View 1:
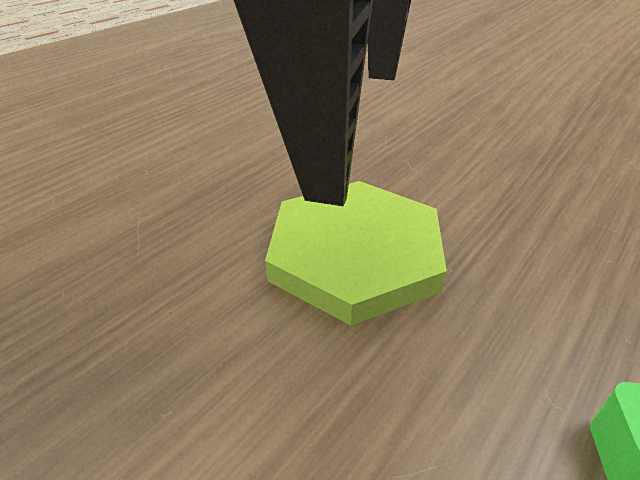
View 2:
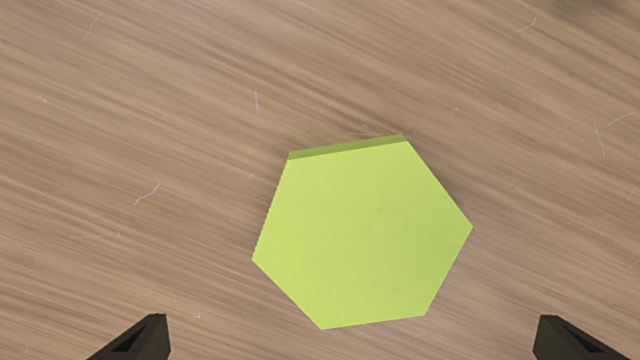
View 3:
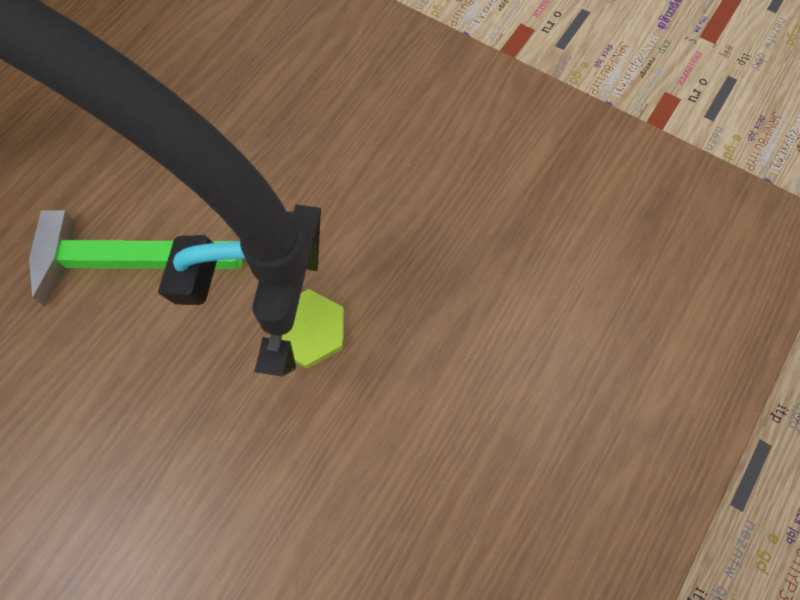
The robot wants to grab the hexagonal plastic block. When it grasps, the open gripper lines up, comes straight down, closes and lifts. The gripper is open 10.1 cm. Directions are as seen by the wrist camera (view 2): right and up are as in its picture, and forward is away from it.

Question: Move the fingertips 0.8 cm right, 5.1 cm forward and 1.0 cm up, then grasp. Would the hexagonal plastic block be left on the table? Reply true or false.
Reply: false

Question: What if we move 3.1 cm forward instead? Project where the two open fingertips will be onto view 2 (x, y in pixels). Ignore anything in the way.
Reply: (201, 298) and (488, 299)

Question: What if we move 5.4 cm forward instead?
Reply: (218, 281) and (464, 282)

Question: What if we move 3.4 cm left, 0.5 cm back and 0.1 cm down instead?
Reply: (32, 342) and (416, 343)
